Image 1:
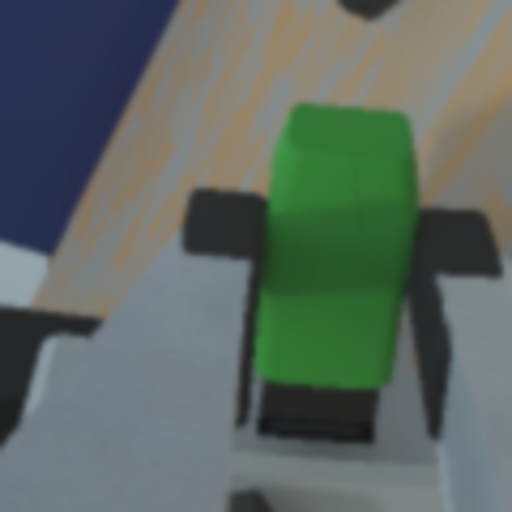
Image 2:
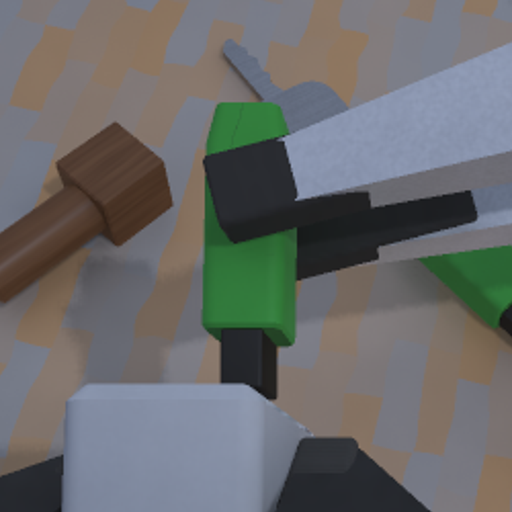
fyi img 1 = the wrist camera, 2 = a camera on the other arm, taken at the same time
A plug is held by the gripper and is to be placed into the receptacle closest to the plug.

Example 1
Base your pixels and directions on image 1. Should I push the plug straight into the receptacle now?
Yes. It's lined up and straight, so guide it straight in.

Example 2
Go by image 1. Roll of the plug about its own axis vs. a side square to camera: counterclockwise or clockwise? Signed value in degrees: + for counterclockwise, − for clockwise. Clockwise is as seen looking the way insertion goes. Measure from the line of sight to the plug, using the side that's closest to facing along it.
4

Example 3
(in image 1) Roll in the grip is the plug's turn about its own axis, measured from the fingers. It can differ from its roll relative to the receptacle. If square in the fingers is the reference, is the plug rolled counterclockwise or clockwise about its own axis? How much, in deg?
0 degrees
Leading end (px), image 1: [318, 404]
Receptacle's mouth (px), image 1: [315, 423]
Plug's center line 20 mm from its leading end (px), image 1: [332, 282]
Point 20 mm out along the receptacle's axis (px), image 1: [329, 304]
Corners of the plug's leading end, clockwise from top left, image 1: [261, 383], [374, 392], [375, 425], [259, 416]
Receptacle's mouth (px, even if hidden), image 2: [249, 417]
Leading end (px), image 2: [249, 394]
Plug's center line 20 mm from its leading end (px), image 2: [252, 260]
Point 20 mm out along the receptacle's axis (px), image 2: [251, 282]
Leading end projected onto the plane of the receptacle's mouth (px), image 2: [249, 417]
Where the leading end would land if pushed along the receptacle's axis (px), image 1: [315, 423]
